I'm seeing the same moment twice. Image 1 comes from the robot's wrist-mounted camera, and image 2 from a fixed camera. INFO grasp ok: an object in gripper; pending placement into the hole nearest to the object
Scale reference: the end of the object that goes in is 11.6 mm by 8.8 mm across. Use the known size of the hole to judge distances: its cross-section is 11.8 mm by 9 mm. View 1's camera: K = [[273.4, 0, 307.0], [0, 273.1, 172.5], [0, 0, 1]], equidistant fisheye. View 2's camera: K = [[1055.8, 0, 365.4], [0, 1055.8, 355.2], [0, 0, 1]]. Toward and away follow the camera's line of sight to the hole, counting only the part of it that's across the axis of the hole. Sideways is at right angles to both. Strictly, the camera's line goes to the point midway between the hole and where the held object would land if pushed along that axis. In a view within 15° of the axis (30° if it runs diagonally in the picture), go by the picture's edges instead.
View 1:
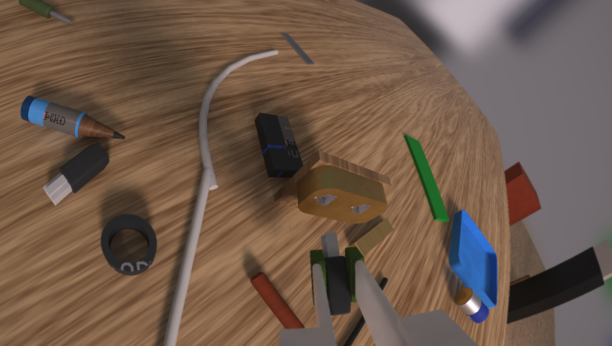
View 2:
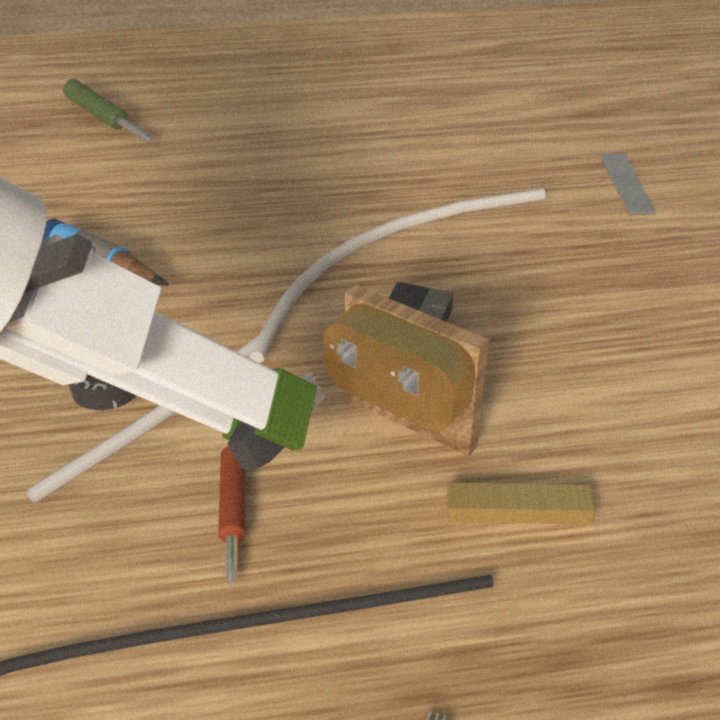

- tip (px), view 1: x=330, y=236
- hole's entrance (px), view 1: x=326, y=200
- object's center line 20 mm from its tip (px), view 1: x=334, y=268
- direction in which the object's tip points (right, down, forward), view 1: [-0.09, -0.83, 0.55]
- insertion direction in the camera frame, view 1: [-0.06, -0.82, 0.57]
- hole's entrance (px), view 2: x=348, y=353
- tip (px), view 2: x=313, y=385
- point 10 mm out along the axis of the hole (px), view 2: x=334, y=366
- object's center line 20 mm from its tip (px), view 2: x=284, y=414
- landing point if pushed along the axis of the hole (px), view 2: x=348, y=353
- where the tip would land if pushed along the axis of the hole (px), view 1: x=326, y=200
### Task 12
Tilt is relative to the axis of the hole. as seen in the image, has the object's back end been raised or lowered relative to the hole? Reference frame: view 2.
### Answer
it's been lowered.
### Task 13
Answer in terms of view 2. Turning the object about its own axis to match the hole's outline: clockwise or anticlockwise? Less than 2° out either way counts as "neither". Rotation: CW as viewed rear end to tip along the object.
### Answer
clockwise
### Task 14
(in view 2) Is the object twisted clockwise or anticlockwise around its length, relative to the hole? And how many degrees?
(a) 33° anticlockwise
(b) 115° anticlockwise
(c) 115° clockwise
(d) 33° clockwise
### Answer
a
